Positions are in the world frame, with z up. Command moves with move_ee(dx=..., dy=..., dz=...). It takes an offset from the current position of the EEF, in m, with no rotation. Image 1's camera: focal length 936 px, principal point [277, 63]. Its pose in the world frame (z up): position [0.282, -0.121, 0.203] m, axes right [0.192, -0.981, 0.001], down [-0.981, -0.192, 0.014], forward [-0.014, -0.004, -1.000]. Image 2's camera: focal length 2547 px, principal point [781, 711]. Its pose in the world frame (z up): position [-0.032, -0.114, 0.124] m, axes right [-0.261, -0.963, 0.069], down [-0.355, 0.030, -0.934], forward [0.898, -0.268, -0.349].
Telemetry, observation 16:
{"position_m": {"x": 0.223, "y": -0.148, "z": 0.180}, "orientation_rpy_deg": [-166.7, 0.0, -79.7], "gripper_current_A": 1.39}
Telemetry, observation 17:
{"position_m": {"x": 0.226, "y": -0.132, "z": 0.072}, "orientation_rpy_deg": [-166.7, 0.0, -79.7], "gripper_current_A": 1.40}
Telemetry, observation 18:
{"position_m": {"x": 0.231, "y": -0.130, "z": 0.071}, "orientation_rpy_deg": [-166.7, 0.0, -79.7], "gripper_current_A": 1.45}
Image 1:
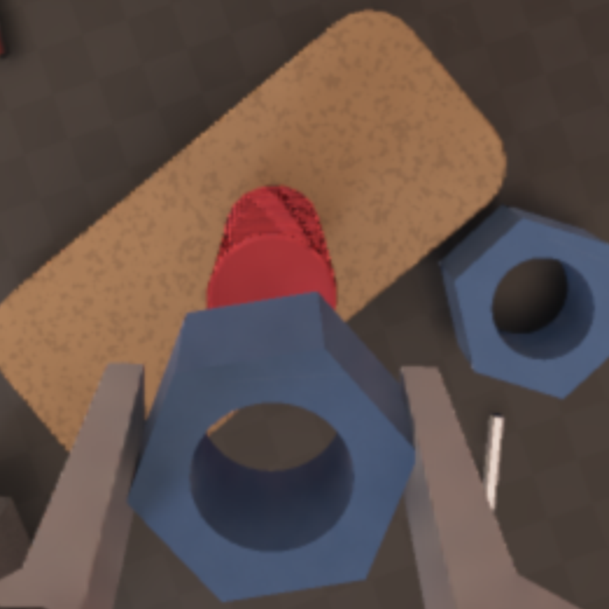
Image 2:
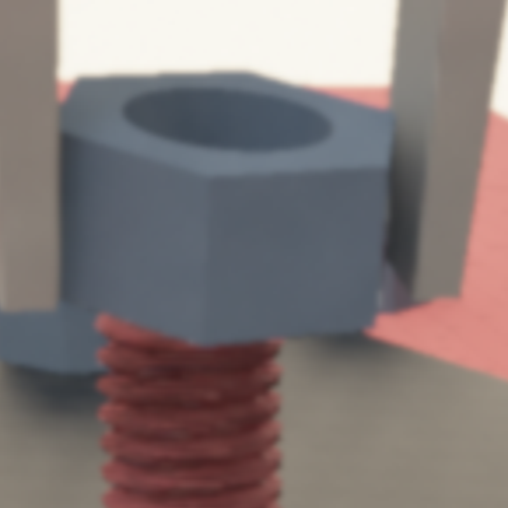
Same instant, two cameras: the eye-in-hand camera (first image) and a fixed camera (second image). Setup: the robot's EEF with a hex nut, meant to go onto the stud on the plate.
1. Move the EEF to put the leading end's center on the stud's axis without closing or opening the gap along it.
move_ee(dx=0.013, dy=0.003, dz=0.000)
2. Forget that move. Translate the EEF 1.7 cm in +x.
move_ee(dx=0.017, dy=0.000, dz=0.000)
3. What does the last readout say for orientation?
[-166.7, 0.0, -79.7]
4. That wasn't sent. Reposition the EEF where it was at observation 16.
move_ee(dx=-0.008, dy=-0.018, dz=0.109)
